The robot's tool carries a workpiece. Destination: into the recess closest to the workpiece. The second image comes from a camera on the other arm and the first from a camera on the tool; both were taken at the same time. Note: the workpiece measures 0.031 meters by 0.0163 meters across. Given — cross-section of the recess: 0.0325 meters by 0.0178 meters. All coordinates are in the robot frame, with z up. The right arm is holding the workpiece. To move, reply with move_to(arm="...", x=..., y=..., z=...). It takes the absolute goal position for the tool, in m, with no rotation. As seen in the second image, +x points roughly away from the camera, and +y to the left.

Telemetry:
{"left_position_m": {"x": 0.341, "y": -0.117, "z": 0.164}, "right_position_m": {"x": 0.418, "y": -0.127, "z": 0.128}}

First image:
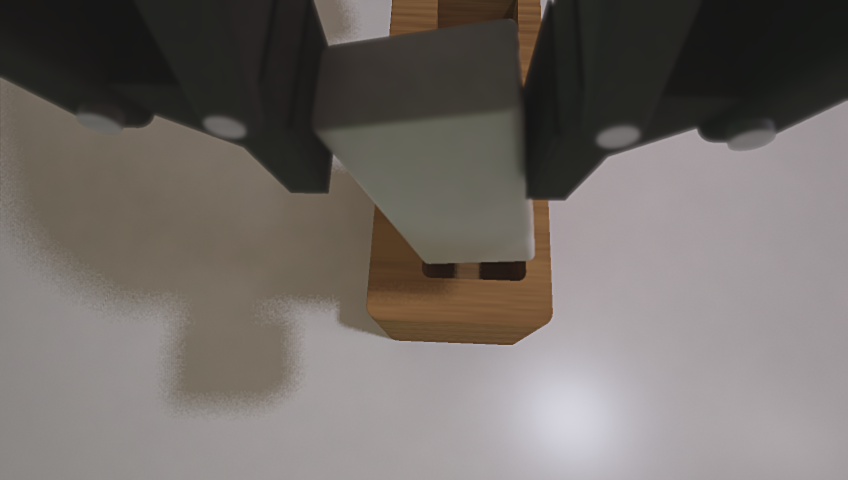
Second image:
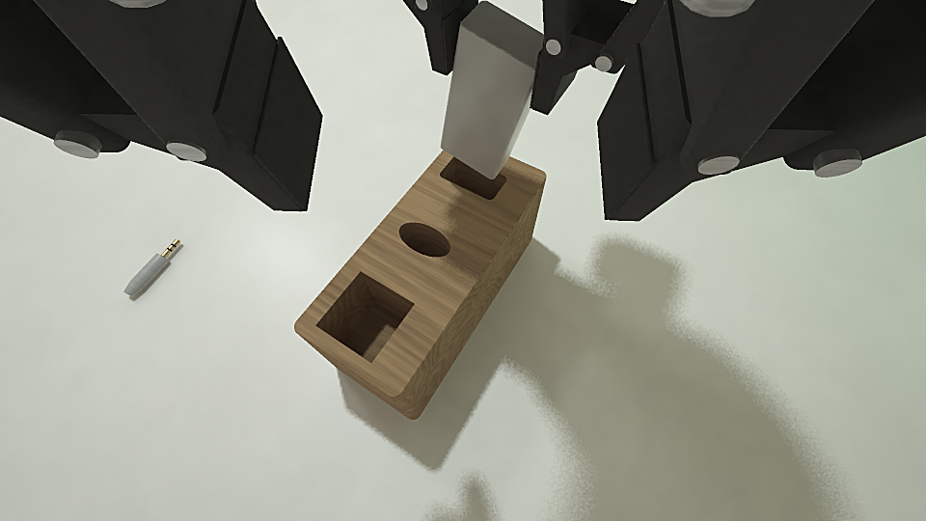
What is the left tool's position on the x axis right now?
0.341 m
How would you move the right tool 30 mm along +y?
move_to(arm="right", x=0.418, y=-0.097, z=0.128)
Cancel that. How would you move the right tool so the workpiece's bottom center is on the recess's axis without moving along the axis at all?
move_to(arm="right", x=0.418, y=-0.127, z=0.128)
